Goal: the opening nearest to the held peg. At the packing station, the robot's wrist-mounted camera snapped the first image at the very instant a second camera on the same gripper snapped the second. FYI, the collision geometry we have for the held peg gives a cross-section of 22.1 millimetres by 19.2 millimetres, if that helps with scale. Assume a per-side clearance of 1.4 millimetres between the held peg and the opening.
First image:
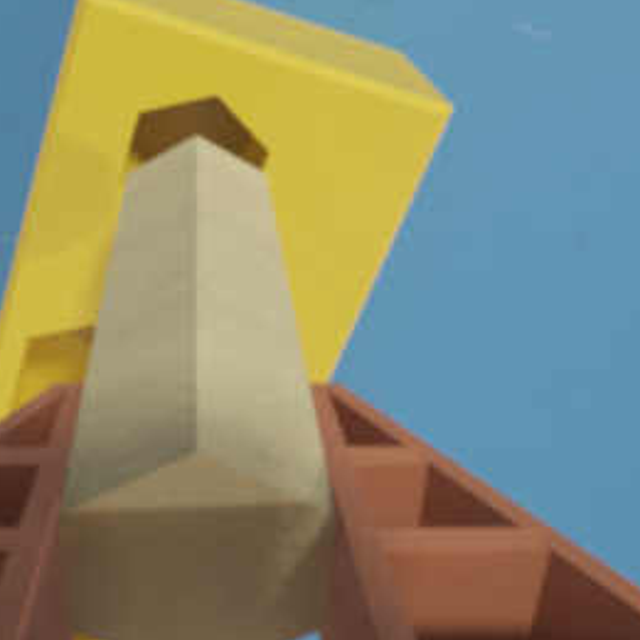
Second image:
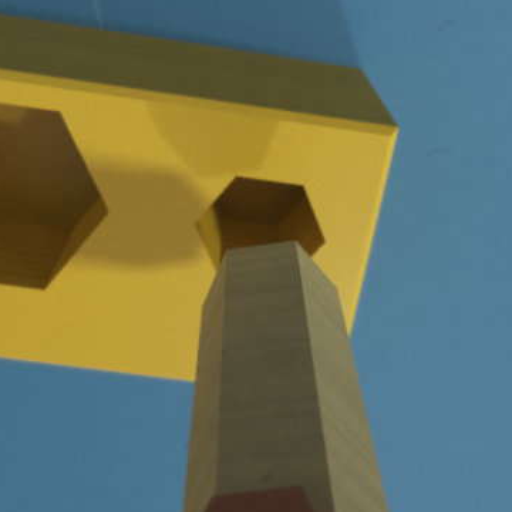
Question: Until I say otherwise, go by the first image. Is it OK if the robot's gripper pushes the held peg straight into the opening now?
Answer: Not yet. Twist the held peg 18° clockwise, as seen from its tail end. Then push it straight in.

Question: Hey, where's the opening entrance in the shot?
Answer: (193, 167)

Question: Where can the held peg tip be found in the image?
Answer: (196, 210)

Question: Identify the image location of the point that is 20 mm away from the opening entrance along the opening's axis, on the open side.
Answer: (193, 215)

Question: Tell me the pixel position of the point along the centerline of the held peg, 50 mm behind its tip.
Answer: (196, 425)

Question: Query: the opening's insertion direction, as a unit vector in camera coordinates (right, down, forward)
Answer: [0.00, -0.44, 0.90]

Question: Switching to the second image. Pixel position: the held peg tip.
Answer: (269, 297)

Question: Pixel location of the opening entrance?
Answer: (260, 232)

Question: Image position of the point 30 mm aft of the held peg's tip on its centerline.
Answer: (278, 446)

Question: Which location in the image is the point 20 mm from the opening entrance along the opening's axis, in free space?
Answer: (264, 295)

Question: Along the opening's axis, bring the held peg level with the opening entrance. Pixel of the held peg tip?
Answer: (264, 234)

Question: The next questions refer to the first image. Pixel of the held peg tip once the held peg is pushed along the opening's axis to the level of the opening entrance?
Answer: (195, 163)
